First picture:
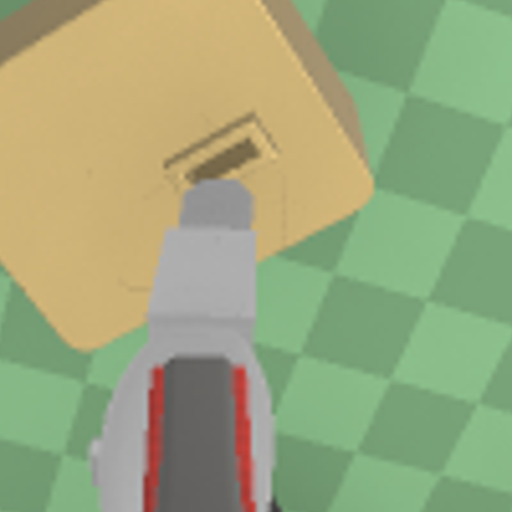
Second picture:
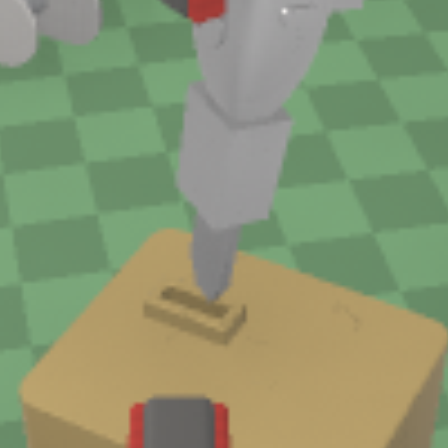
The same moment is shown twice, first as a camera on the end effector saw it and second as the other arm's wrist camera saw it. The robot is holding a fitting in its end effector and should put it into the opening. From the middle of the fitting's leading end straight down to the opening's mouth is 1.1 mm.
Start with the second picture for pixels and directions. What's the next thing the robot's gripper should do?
Swing the fitting's back end 8° to the left, pivoting on its tip. Roll it 32° anticlockwise, as seen from its back end. Move the fitting 1.7 mm to the left and 0.9 mm toward the viewer. Then push it straight in.
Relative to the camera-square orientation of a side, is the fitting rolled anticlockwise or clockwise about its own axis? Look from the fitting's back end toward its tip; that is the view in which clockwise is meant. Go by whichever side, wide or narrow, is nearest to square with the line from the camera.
Anticlockwise
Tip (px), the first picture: (220, 180)
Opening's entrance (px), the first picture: (220, 165)
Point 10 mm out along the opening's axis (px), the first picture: (220, 196)
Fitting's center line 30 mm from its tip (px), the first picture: (205, 313)
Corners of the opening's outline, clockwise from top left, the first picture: (182, 175), (248, 138), (260, 155), (193, 192)
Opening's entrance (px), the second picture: (194, 301)
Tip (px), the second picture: (205, 292)
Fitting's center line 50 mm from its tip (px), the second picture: (255, 21)
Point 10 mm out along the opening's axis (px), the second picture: (193, 253)
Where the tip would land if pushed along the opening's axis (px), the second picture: (205, 297)
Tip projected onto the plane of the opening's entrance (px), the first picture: (220, 177)
